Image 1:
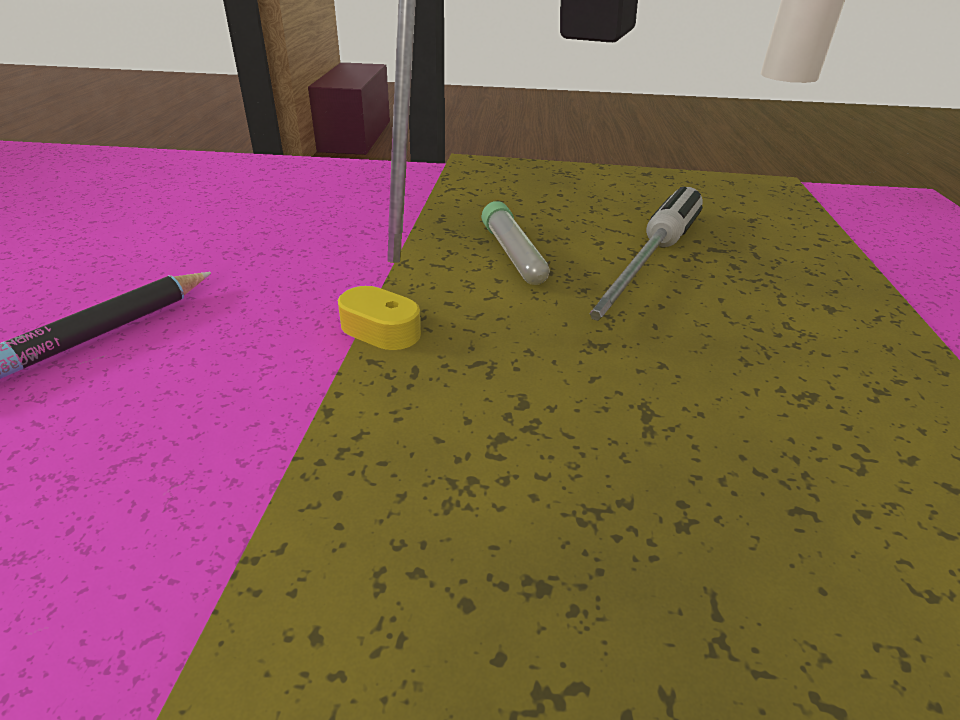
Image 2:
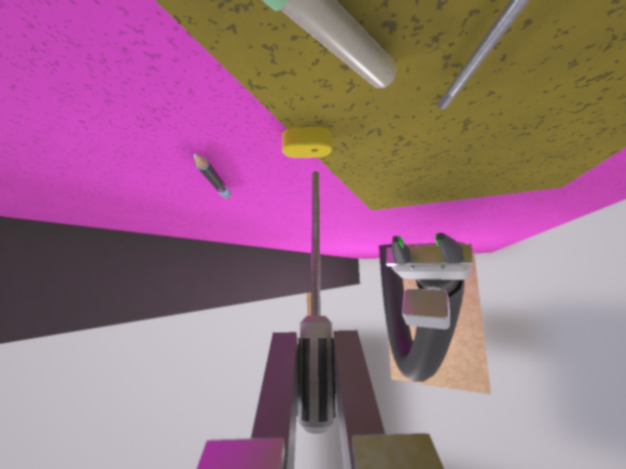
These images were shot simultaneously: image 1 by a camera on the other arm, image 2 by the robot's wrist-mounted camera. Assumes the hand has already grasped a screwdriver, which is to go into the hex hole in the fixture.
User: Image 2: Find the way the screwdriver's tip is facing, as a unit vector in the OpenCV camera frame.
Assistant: [0.00, -0.94, 0.35]
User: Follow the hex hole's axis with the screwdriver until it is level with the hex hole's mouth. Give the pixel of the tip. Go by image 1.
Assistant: (396, 301)
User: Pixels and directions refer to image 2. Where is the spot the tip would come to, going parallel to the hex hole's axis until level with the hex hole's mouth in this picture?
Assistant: (314, 148)
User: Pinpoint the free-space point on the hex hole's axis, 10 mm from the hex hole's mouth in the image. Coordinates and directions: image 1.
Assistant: (390, 279)
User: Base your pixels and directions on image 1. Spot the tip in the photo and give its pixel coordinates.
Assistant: (393, 261)
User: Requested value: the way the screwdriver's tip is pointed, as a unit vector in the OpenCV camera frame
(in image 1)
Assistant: [-0.11, 0.90, 0.43]
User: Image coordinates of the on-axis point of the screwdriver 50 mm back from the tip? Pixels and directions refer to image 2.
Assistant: (315, 252)
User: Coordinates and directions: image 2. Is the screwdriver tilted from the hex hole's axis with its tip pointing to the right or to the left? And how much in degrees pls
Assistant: Right, 1°
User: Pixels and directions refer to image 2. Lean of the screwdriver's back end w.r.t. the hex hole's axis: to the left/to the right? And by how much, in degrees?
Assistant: Left, 1°
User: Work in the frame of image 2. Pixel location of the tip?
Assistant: (315, 172)
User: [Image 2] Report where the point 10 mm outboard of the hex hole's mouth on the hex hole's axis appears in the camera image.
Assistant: (315, 165)
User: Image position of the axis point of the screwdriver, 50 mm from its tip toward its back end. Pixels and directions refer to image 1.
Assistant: (402, 99)
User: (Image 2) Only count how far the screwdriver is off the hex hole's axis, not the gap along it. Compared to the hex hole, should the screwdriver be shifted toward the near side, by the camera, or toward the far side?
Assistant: Toward the far side, 3 mm.
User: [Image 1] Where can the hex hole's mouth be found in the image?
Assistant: (392, 304)
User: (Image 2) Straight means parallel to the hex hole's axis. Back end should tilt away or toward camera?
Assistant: away
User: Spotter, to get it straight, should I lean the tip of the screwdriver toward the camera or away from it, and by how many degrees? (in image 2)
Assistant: Toward the camera, 12°
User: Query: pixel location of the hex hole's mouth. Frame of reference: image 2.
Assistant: (314, 150)
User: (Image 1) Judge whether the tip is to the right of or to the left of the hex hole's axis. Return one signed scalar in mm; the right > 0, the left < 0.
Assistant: 2
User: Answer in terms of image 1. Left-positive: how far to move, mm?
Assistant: 2 mm
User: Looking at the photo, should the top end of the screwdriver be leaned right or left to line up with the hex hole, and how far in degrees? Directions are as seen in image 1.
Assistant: Left, 6°
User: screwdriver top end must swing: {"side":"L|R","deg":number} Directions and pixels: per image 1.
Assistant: {"side":"L","deg":6}
